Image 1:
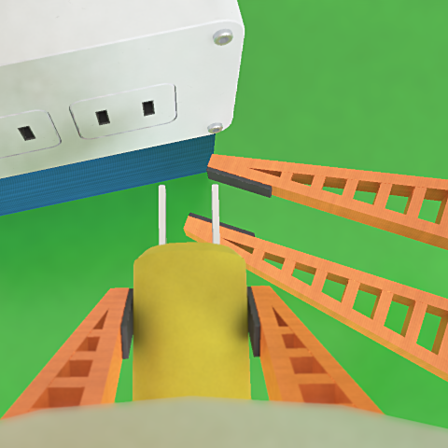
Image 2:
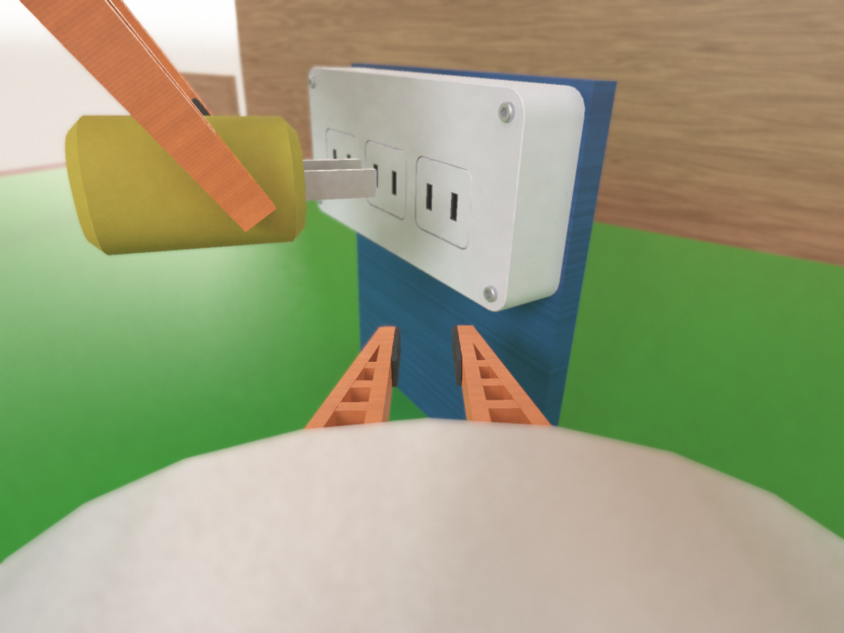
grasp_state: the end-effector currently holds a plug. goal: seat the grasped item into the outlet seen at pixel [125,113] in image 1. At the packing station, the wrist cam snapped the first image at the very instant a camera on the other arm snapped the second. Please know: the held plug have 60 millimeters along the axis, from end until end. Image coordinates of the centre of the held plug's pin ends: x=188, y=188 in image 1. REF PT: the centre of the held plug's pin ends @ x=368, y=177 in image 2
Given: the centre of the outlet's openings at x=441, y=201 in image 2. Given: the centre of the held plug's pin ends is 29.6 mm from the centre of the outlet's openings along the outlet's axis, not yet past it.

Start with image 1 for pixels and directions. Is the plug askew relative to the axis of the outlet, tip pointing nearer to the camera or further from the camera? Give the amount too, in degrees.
Further, 2 degrees
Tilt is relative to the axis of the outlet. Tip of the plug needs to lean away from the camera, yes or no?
No
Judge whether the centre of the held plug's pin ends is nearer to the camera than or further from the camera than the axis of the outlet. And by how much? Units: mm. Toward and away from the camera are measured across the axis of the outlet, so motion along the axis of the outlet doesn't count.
Nearer, 11.7 mm
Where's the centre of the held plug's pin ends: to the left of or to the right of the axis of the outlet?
Right
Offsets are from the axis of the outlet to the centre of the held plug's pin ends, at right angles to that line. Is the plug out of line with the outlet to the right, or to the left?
right
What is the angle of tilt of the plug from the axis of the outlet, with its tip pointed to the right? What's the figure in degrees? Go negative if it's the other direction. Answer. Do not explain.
12
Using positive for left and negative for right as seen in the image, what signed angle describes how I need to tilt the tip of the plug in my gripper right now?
12°
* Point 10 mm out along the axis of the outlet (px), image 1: x=133, y=146
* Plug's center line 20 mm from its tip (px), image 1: x=189, y=268
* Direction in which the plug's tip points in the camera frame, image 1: [-0.01, -0.97, 0.25]
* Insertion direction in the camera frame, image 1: [-0.22, -0.95, 0.23]
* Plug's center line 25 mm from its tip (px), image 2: x=260, y=180
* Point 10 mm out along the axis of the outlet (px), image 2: x=412, y=206
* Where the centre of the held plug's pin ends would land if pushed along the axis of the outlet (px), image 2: x=466, y=166
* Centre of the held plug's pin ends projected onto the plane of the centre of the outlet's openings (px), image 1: x=163, y=81
